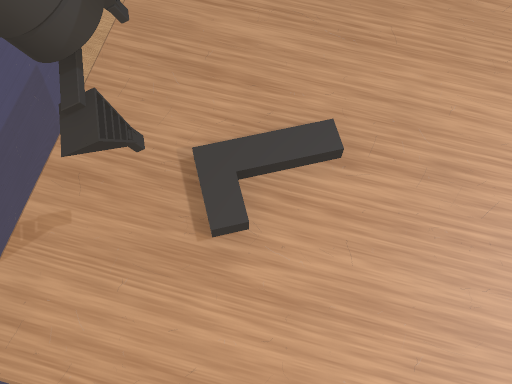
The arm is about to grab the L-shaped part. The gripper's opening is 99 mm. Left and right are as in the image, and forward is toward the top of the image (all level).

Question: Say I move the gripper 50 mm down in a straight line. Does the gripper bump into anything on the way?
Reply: No
